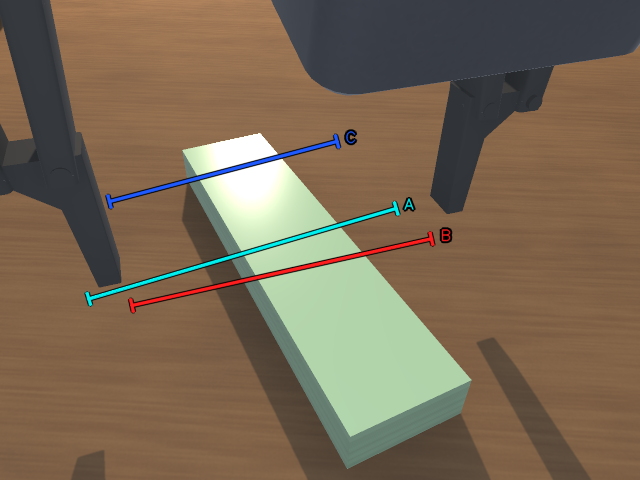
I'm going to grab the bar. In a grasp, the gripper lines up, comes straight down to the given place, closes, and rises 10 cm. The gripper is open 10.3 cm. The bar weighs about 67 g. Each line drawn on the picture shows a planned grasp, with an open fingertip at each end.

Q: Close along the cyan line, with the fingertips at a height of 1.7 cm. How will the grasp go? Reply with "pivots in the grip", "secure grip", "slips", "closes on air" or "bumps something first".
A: closes on air
